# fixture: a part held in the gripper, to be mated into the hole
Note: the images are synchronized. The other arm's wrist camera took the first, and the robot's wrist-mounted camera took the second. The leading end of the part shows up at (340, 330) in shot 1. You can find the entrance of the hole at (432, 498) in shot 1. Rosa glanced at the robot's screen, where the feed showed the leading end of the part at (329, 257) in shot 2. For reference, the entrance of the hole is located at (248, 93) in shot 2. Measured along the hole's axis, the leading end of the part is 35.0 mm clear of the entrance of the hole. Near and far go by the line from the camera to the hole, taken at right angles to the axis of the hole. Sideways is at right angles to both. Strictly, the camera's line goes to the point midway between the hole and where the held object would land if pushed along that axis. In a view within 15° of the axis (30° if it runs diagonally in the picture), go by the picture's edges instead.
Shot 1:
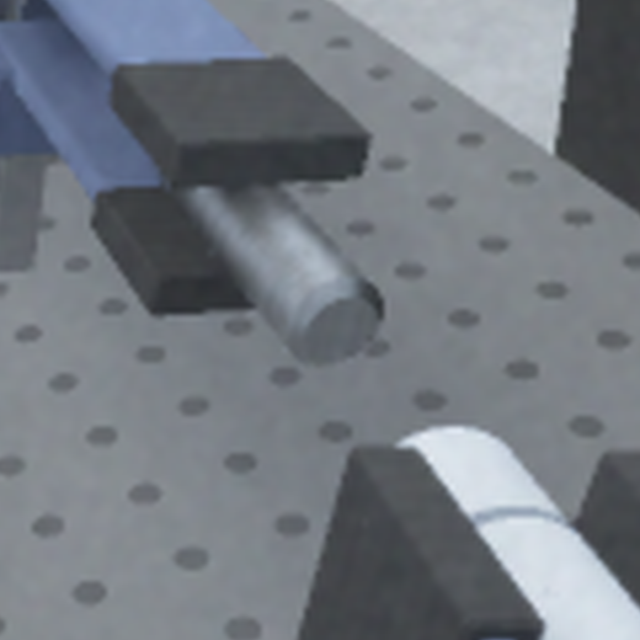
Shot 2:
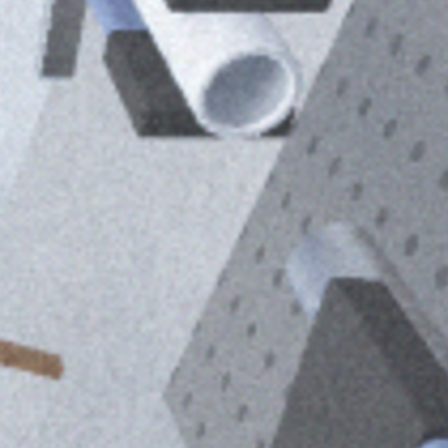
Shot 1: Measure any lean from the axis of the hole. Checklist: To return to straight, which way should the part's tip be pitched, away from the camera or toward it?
The tip should be pitched 7.4° toward the camera.
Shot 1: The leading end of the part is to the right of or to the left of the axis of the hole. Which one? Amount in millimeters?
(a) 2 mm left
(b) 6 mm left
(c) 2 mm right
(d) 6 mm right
c
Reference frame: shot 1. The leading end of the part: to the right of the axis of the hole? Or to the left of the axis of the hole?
right
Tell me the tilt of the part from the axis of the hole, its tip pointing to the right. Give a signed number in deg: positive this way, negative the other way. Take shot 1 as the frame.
+2.4
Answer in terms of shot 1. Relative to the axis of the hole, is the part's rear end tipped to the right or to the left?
left
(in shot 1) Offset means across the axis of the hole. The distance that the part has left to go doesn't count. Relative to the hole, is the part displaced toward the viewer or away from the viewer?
Away from the viewer
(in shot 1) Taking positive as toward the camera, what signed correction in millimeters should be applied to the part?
+2 mm
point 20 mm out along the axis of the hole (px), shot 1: (359, 395)
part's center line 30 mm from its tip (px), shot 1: (239, 209)
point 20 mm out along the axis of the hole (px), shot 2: (295, 170)
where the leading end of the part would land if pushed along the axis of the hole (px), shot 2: (243, 111)
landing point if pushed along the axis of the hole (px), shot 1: (464, 498)
